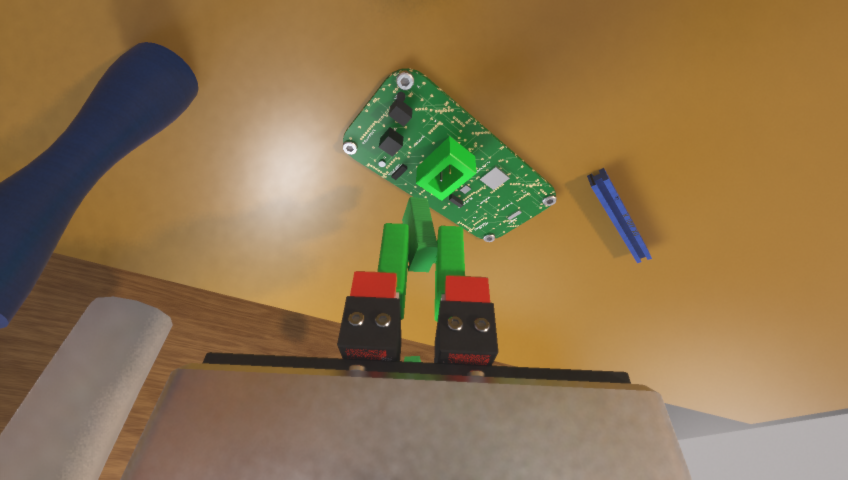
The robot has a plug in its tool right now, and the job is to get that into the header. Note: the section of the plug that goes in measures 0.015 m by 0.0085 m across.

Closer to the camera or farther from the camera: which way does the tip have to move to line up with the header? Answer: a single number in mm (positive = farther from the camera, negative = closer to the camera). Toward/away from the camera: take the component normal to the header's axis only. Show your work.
Tip at [414, 209], header at [445, 179]
Gap along the axis ≈ 12.5 mm
Pushed straight in, it lands at [415, 190]
Its miss has a component of 12.5 px farther from the camera
Scale that way ≈ 1.63 px/mm
Offset = 12.5 / 1.63 = 7.7 mm
=> -7.7
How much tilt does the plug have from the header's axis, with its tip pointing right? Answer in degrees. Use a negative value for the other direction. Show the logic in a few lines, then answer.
Tip at [414, 209]
20 mm back along its center line: [420, 243]
If it were straight, that would be at [412, 244]
The difference has a component of 8.7 px right
At about 2.4 px/mm, that's 8.7 / 2.4 = 3.6 mm
Its tail end leans asin(3.6 / 20) = 10° that way, so its tip points left
=> -10
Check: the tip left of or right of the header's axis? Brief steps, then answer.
Tip at [414, 209], header at [445, 179]
Gap along the axis ≈ 12.5 mm
Pushed straight in, it lands at [415, 190]
Its miss has a component of 29.4 px left
Scale that way ≈ 2.15 px/mm
Offset = 29.4 / 2.15 = 13.7 mm
=> Left
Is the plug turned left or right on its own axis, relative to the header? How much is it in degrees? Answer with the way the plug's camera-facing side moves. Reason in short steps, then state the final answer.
Across its tip, its midline runs from [405, 208] to [423, 210]
Matched to the header, that would run from [407, 205] to [421, 213]
So it's rolled about 25° left
=> Left, 25°
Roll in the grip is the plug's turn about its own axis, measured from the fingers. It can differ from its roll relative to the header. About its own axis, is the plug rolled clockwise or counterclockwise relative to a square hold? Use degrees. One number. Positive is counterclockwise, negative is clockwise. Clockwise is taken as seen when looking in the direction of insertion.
-14
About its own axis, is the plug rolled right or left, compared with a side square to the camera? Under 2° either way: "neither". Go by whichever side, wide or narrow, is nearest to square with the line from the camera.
Right
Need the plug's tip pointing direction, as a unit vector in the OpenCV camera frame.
[-0.14, -0.77, 0.62]
